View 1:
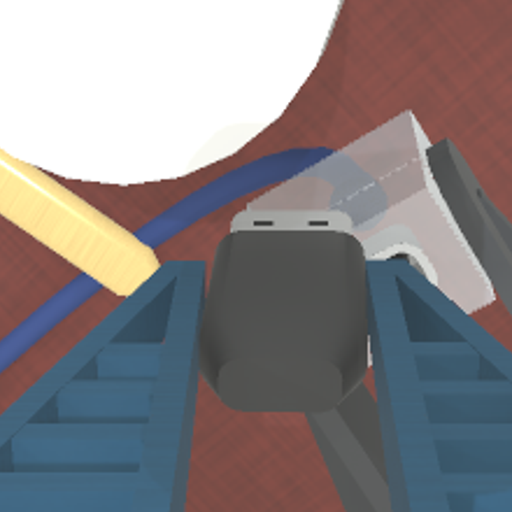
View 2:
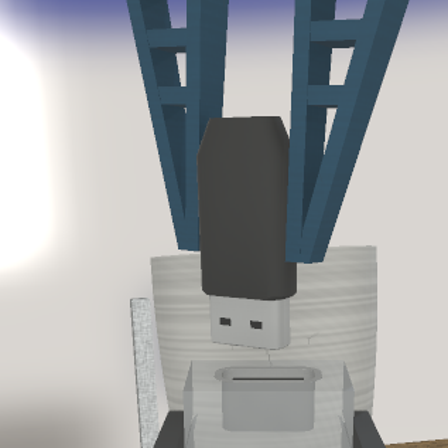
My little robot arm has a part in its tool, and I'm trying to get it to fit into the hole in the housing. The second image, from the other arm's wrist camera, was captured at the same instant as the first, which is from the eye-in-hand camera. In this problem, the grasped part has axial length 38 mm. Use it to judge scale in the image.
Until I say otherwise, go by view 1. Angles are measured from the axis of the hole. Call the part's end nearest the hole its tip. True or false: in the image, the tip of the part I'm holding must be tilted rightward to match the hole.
False
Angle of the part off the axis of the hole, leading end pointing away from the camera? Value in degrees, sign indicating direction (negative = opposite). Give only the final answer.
1
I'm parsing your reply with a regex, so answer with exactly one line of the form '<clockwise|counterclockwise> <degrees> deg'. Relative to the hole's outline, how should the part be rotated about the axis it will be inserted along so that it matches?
counterclockwise 32 deg
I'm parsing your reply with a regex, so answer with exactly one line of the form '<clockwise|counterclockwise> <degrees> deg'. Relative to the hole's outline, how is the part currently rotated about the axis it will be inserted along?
clockwise 32 deg
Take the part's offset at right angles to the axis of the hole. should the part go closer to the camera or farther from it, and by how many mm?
farther from the camera, 10.1 mm
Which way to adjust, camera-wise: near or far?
Far.
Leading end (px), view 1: (292, 232)
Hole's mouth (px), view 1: (367, 295)
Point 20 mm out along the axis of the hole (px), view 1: (375, 373)
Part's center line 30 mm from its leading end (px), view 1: (283, 346)
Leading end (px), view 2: (250, 343)
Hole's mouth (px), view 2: (268, 374)
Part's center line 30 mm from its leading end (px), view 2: (245, 169)
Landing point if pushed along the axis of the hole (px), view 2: (250, 353)
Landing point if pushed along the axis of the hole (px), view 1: (292, 226)
